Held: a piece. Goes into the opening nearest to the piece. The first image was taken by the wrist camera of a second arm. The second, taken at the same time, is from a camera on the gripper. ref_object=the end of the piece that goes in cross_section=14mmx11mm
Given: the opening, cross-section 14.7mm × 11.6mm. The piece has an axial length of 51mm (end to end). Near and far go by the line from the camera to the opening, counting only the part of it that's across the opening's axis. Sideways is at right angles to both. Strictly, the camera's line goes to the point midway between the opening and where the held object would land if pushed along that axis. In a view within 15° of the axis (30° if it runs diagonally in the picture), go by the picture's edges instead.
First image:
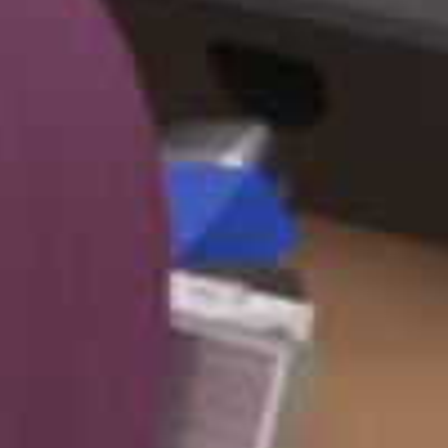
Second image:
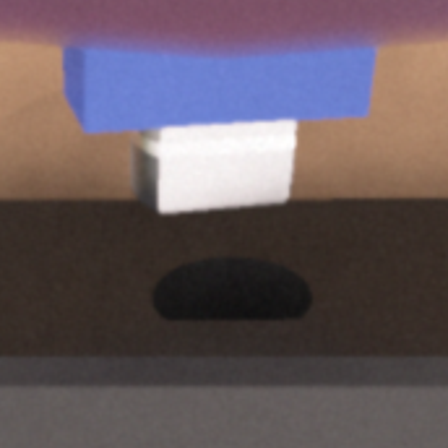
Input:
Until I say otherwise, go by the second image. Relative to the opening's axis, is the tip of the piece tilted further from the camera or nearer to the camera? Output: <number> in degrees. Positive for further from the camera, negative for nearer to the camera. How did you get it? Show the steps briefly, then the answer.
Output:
Tip at (210, 189)
10 mm back along its center line: (216, 79)
If it were straight, that would be at (209, 79)
The difference has a component of 0.4 px further from the camera
At about 3.85 px/mm, that's 0.4 / 3.85 = 0.1 mm
Its tail end leans asin(0.1 / 10) = 1° that way, so its tip points nearer to the camera
Final answer: -1
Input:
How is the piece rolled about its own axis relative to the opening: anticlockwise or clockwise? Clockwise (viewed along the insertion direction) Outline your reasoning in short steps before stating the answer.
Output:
Across its tip, its midline runs from (136, 195) to (280, 183)
Matched to the opening, that would run from (134, 185) to (285, 193)
So it's rolled about 18° anticlockwise
Final answer: Anticlockwise
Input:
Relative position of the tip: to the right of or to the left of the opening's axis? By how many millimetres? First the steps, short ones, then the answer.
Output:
Tip at (210, 189), opening at (232, 294)
Gap along the axis ≈ 10.2 mm
Pushed straight in, it lands at (210, 290)
Its miss has a component of 21.3 px to the left
Scale that way ≈ 10.91 px/mm
Offset = 21.3 / 10.91 = 2.0 mm
Final answer: Left, 2.0 mm
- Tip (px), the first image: (236, 149)
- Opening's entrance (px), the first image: (269, 78)
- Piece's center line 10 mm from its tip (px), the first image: (179, 213)
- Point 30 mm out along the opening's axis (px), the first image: (111, 271)
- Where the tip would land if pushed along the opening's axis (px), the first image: (286, 87)
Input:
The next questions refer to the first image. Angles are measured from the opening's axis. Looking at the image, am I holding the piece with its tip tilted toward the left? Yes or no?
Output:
No
